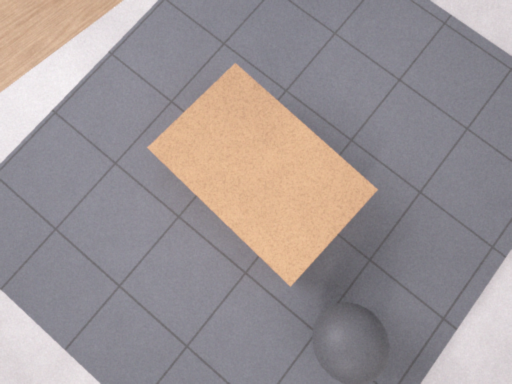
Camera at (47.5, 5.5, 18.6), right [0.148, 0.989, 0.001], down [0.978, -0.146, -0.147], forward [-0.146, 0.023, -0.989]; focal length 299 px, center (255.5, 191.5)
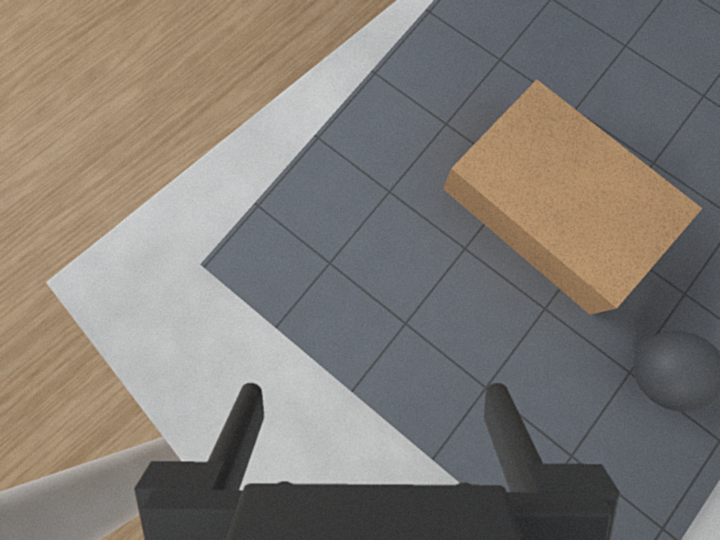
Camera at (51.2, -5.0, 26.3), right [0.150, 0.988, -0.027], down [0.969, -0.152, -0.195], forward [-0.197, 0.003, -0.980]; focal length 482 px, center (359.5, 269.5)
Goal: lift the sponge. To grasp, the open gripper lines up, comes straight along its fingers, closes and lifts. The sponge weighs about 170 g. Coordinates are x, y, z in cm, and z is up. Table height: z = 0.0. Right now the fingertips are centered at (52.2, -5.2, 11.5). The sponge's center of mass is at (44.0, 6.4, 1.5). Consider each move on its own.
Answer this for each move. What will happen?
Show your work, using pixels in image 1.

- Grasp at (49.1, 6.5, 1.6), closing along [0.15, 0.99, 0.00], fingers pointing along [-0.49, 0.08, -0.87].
Open fingertips: (217, 262) and (334, 262)
Their height above the table: 1.6 cm
Way in: clear.
The fingers overlap it by 1.6 cm from their tips.
They meet a corner or a slope.
That's too steep for friction to hold.
Answer: It slips out as the fingers close.

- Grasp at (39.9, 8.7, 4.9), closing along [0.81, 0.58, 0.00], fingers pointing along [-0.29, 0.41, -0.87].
Open fingertips: (250, 28) and (344, 117)
Their height above the table: 4.9 cm
Way in: clear.
Between the pads: nothing. They close 3.2 cm to the side of it.
Answer: The fingers miss it, and close on air.
